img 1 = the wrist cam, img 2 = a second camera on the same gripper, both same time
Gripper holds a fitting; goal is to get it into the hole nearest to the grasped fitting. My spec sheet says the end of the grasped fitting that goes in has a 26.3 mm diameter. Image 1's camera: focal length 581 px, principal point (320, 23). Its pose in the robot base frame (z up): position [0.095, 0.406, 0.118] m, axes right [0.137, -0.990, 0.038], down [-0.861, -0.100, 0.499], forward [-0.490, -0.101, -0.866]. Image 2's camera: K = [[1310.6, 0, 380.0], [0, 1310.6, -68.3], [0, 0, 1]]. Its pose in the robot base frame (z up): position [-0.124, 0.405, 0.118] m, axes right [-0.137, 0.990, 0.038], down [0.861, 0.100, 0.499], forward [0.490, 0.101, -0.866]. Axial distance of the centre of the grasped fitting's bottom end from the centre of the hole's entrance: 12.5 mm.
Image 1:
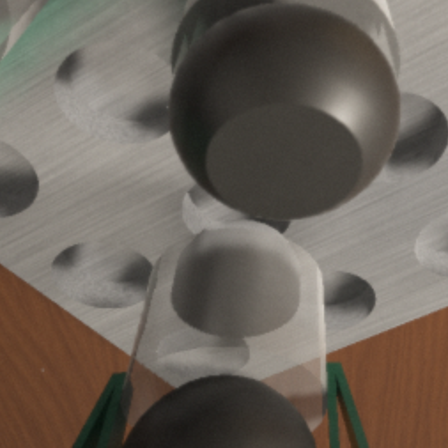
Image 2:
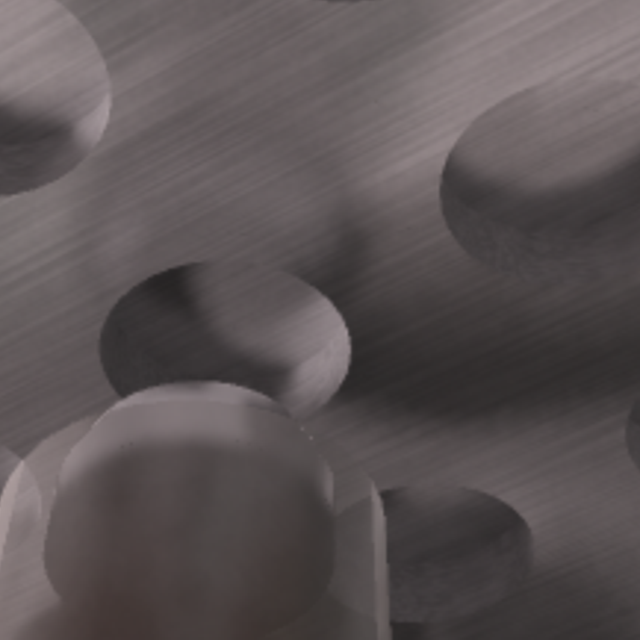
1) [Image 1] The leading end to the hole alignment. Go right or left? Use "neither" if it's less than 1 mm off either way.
Left

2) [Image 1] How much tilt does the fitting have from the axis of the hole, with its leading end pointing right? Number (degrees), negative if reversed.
0.0

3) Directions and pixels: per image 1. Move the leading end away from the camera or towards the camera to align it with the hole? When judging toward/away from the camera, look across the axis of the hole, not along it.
Away

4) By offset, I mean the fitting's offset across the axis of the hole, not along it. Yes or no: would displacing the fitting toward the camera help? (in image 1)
No

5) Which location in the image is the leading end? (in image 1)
(240, 254)

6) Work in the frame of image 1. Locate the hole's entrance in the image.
(237, 212)

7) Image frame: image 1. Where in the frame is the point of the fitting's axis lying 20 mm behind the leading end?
(231, 342)

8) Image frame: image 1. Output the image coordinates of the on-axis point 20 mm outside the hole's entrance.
(229, 287)

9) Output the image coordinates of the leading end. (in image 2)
(199, 459)

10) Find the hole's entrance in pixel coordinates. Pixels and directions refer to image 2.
(225, 353)

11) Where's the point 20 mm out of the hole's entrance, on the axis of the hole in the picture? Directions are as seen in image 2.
(211, 520)

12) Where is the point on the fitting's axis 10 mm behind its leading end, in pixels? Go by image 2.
(191, 551)

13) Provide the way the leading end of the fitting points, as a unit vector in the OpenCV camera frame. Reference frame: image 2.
[-0.04, -0.50, 0.87]

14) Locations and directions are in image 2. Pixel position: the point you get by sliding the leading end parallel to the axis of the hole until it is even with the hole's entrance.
(209, 359)

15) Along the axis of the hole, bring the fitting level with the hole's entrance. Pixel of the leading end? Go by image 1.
(244, 210)
